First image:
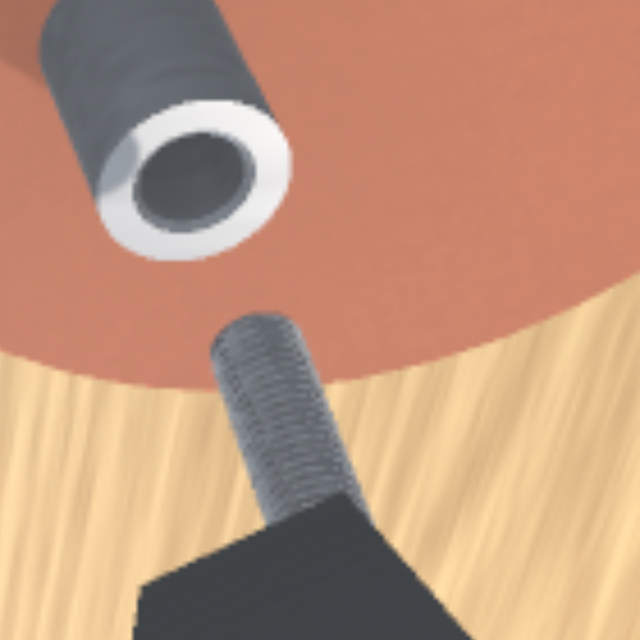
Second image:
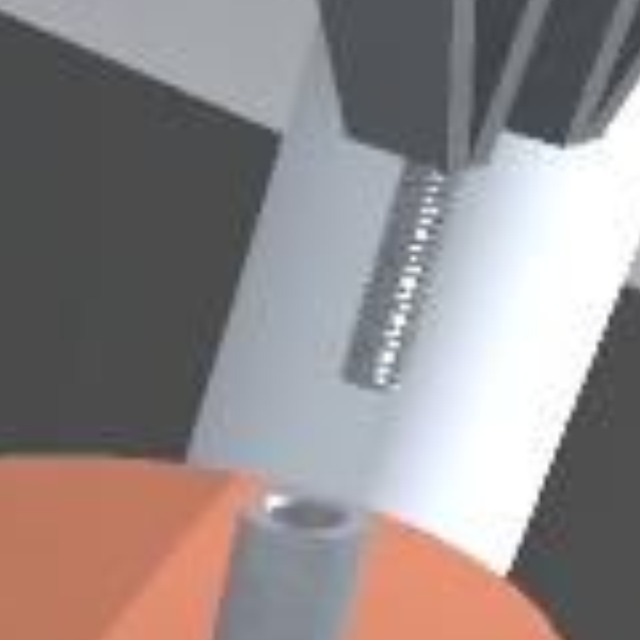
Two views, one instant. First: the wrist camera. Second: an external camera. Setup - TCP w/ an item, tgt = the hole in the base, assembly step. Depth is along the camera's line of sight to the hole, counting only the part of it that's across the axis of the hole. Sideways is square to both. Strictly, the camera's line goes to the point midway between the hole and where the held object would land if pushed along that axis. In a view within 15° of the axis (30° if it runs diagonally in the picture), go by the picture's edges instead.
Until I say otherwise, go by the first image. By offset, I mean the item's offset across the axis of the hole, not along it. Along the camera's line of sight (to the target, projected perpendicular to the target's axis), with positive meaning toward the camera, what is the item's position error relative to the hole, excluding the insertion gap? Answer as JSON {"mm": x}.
{"mm": -2.4}

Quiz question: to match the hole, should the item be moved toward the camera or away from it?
Toward it

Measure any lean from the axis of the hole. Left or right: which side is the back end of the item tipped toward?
Left

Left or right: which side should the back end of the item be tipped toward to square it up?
Right
